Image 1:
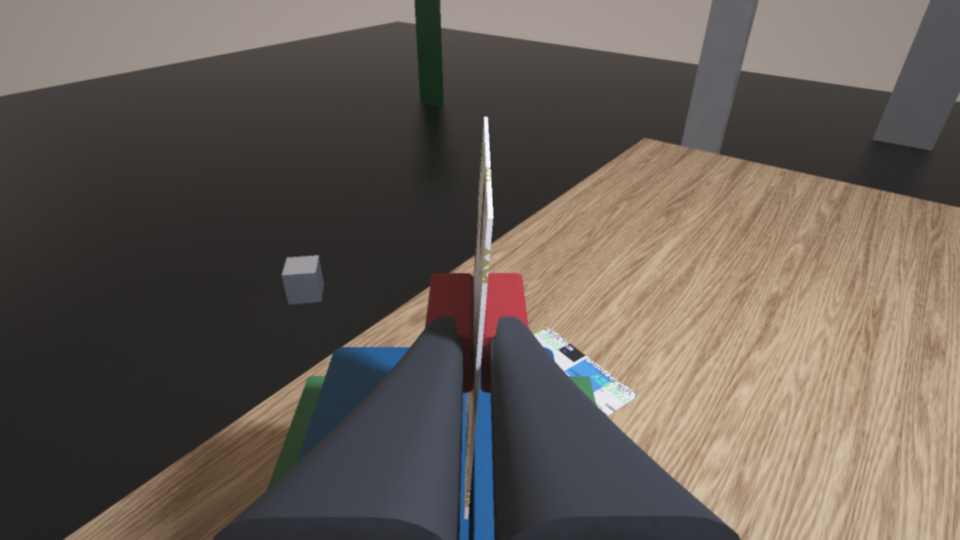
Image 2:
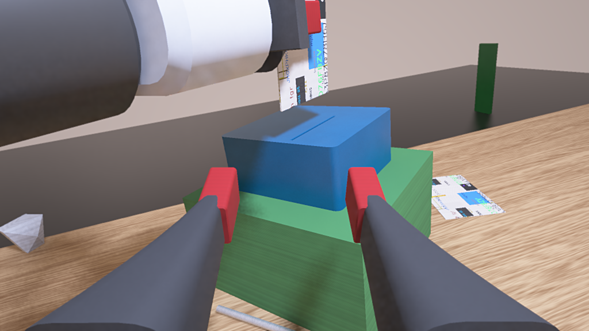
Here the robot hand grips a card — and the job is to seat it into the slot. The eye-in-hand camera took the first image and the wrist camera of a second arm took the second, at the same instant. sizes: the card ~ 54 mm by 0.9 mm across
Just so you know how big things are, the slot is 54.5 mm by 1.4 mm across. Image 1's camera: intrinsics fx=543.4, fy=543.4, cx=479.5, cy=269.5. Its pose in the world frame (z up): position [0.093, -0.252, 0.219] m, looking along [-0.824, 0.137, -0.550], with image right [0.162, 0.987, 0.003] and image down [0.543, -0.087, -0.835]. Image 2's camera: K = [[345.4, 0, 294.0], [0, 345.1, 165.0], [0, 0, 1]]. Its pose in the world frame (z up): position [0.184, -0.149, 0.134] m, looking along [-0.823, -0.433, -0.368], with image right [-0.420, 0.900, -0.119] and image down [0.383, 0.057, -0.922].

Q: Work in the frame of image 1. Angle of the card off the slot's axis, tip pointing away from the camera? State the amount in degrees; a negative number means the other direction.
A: -0.3

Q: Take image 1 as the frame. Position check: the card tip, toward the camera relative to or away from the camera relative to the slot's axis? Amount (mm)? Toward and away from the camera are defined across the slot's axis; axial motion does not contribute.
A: toward, 4.7 mm

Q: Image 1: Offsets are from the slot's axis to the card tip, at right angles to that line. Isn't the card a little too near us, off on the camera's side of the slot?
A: Yes

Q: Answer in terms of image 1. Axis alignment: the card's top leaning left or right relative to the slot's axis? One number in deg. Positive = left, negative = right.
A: -3.3

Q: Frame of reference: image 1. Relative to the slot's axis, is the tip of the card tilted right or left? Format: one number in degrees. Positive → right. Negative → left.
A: -3.3
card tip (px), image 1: (467, 434)
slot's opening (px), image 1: (471, 460)
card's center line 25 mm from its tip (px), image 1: (472, 372)
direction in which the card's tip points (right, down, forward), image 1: [-0.06, 0.84, 0.54]
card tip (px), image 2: (306, 100)
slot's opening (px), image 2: (314, 126)
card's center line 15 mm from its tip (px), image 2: (305, 76)
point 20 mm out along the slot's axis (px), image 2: (311, 96)
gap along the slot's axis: 18.2 mm
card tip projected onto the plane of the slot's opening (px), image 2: (309, 128)
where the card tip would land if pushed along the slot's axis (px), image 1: (468, 473)
